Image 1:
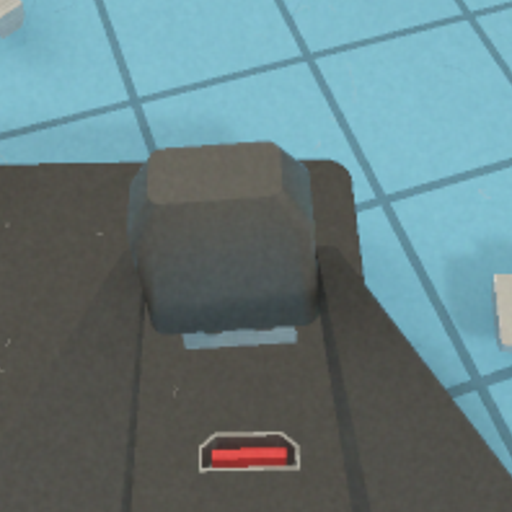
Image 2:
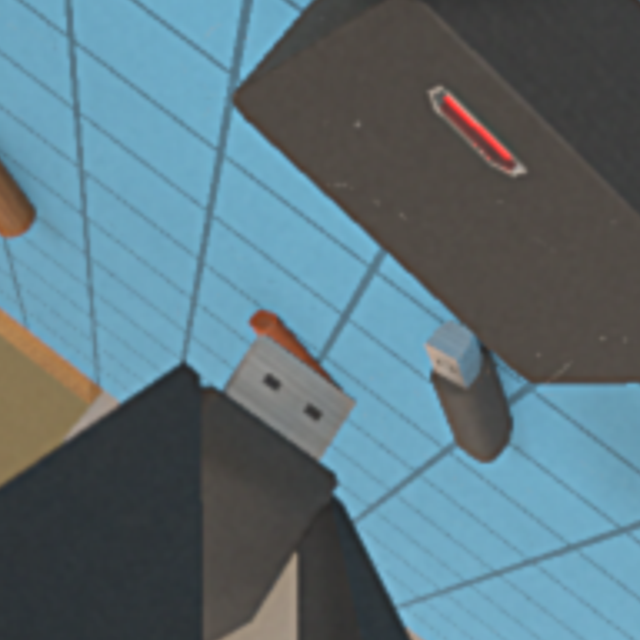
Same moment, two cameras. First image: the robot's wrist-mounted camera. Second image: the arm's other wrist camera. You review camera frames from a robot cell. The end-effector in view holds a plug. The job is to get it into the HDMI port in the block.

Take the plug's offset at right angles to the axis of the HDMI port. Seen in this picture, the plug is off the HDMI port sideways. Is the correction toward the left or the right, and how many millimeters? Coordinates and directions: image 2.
Toward the left, 1.6 mm
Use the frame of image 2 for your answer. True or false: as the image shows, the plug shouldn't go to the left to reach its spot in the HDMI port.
False
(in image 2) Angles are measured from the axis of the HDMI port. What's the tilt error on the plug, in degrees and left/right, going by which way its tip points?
5.2° left
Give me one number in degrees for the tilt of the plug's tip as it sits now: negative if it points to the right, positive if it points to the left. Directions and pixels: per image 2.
+5.2°
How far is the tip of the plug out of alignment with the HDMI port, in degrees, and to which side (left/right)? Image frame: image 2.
5.2 degrees, left
